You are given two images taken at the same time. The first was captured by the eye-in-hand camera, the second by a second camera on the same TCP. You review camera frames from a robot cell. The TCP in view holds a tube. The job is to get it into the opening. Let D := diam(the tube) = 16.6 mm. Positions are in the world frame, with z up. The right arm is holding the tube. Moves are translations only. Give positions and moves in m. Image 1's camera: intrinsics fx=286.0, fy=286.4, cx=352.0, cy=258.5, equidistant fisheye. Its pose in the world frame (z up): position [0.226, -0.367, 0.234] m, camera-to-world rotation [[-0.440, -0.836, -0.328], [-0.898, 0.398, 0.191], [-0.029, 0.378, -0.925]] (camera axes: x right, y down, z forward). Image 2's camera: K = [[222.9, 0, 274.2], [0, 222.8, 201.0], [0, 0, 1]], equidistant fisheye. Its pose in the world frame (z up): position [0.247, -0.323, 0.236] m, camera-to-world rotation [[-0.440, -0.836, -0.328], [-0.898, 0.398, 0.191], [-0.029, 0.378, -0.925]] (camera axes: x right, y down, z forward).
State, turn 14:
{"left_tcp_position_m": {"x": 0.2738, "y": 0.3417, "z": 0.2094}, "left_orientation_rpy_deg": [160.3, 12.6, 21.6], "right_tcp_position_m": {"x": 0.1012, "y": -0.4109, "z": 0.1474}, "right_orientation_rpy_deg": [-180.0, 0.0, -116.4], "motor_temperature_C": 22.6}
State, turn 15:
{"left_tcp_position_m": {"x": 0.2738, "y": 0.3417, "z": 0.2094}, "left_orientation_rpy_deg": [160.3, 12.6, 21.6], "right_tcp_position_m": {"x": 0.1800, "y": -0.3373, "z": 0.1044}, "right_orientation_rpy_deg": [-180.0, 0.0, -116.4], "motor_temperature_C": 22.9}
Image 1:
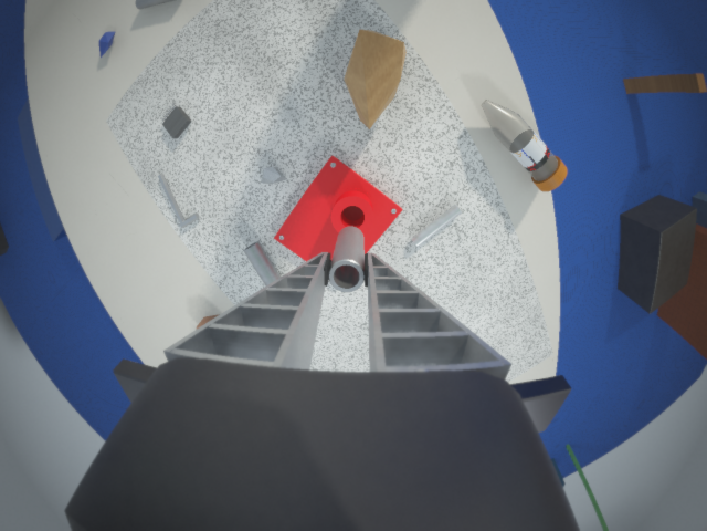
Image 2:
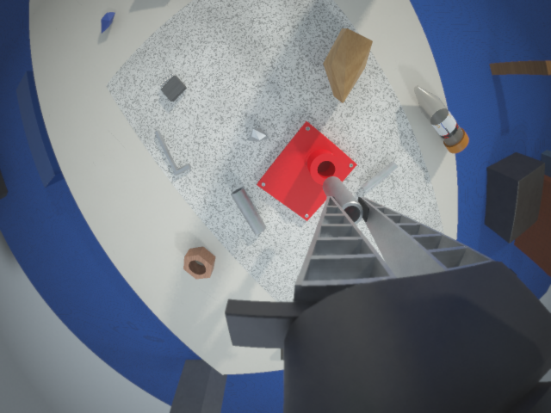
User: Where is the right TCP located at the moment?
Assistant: {"x": 0.1800, "y": -0.3373, "z": 0.1044}

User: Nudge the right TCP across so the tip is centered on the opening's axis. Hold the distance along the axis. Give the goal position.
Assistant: {"x": 0.1856, "y": -0.3404, "z": 0.1044}

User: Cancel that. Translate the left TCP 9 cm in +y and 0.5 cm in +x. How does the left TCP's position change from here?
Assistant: {"x": 0.0050, "y": 0.0900, "z": 0.0000}
